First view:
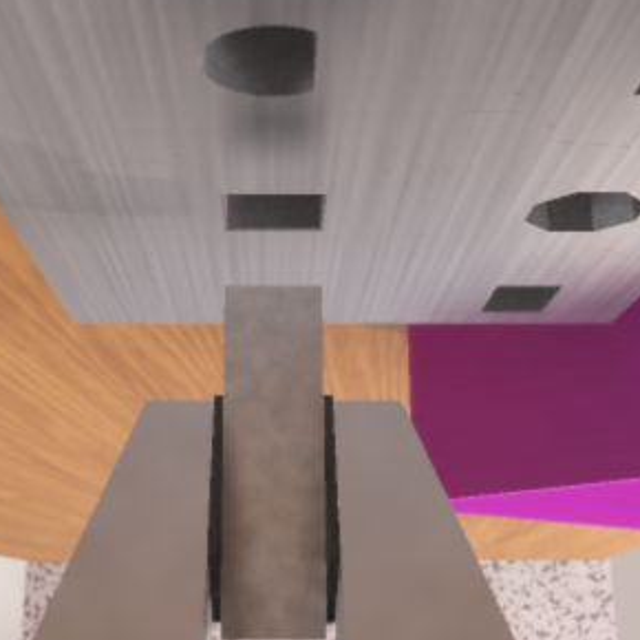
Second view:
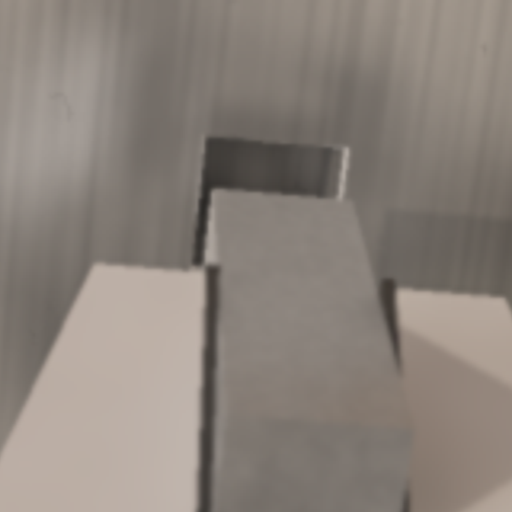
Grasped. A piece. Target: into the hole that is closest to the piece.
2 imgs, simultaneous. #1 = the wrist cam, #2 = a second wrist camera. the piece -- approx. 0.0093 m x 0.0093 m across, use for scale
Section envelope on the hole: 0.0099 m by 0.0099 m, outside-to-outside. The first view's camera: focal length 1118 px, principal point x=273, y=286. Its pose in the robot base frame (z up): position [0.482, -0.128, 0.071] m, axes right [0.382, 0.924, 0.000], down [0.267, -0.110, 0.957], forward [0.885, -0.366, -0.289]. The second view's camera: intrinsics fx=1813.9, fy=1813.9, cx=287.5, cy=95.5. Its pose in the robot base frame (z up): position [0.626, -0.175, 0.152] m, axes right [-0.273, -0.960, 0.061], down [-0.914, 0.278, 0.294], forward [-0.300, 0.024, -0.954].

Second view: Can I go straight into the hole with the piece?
Yes. It's lined up and straight, so slide it straight in.
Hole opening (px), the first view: x=273, y=213
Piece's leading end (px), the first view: x=273, y=299
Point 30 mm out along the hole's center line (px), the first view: x=273, y=513
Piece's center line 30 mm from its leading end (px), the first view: x=273, y=615
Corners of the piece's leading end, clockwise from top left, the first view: x=224, y=286, x=322, y=286, x=318, y=312, x=228, y=312
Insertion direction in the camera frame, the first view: [0.00, -0.96, 0.29]
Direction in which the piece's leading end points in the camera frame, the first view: [0.00, -0.96, 0.29]
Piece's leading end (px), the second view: x=274, y=259
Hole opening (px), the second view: x=267, y=209
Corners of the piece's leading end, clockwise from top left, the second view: x=212, y=188, x=352, y=200, x=335, y=329, x=198, y=318
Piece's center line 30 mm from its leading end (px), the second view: x=306, y=484
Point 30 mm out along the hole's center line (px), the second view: x=295, y=401
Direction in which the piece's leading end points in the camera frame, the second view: [-0.06, -0.29, 0.95]
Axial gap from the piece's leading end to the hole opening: 9 mm
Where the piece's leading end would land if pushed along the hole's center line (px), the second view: x=267, y=210
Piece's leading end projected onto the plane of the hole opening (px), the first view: x=273, y=212
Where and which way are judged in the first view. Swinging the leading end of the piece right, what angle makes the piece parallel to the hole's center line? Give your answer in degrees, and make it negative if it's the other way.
0
